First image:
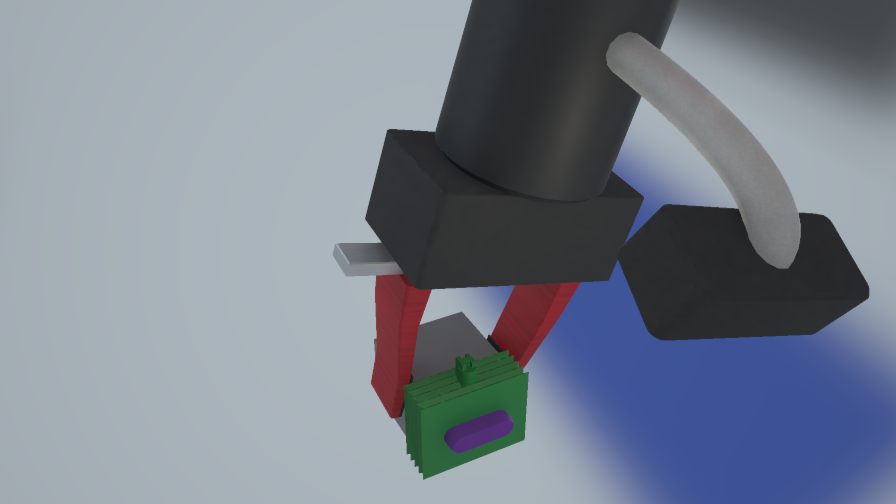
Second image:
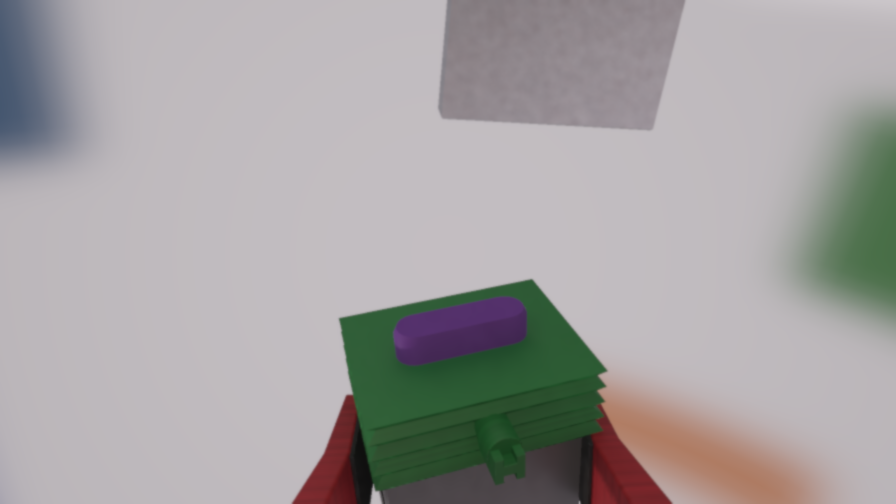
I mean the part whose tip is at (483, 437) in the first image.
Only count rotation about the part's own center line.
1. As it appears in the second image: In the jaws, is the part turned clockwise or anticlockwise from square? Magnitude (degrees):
anticlockwise, 15°

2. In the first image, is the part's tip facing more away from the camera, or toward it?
toward

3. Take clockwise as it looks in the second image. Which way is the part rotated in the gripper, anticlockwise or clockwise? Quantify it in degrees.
anticlockwise, 15°

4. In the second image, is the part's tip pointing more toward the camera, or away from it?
toward
